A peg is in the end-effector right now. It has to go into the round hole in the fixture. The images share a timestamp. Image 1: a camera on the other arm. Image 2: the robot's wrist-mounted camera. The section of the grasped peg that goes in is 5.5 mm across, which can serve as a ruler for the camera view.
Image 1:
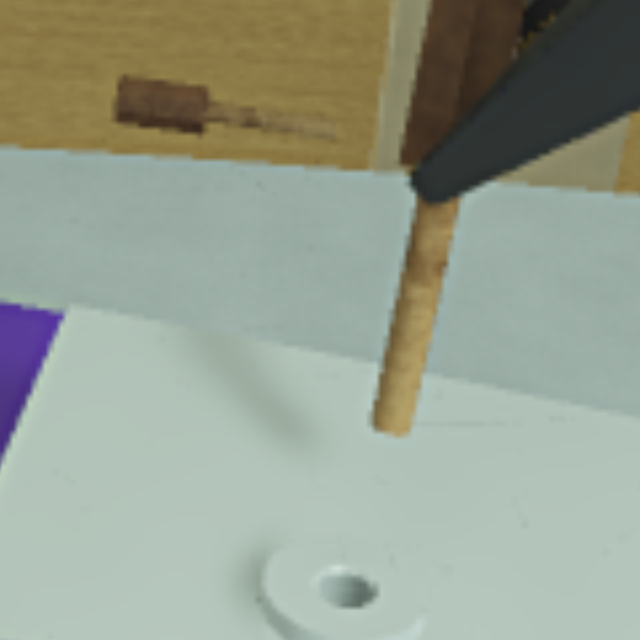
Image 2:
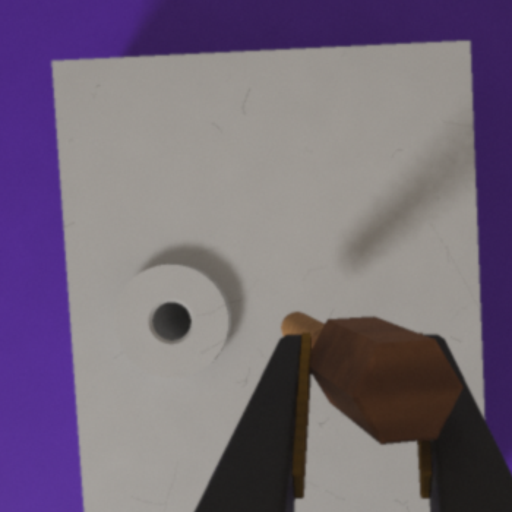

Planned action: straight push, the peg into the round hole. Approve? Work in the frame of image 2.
No. Tilt the peg's tail end 16° left, pivoting on its tip. Shift the peg 23.5 mm left. Then push it straight in.
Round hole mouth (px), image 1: (345, 586)
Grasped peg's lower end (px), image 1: (389, 429)
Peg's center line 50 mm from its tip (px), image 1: (467, 60)
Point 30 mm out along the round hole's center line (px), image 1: (379, 391)
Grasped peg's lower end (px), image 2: (296, 327)
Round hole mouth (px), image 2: (171, 321)
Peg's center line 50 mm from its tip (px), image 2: (383, 377)
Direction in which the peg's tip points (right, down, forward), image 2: [-0.28, -0.09, 0.96]
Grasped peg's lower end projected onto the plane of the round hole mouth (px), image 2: (299, 321)
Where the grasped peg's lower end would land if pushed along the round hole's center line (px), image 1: (380, 482)
